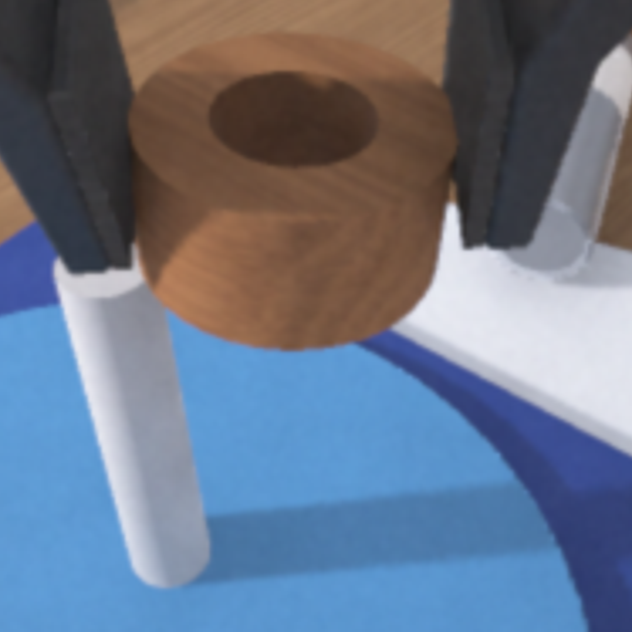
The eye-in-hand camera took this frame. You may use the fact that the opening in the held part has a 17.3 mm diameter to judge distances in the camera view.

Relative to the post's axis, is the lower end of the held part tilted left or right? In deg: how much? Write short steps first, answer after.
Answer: Lower end at (287, 245)
10 mm back along its center line: (290, 172)
If it were straight, that would be at (280, 173)
The difference has a component of 9.8 px right
At about 9.5 px/mm, that's 9.8 / 9.5 = 1.0 mm
Its tail end leans asin(1.0 / 10) = 6° that way, so its lower end points left
Final answer: 6° left
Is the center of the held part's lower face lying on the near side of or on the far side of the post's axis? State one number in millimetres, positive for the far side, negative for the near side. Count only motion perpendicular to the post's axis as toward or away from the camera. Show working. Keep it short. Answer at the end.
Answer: Lower end at (287, 245), post at (104, 263)
Gap along the axis ≈ 12.6 mm
Pushed straight on, it lands at (294, 326)
Its miss has a component of 92.6 px to the near side
Scale that way ≈ 5.5 px/mm
Offset = 92.6 / 5.5 = 16.8 mm
Final answer: -16.8
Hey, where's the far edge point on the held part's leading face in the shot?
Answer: (264, 157)
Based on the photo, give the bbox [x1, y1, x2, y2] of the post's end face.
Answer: [54, 230, 155, 298]
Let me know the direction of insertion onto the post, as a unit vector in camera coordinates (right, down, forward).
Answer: [0.08, 0.74, 0.67]
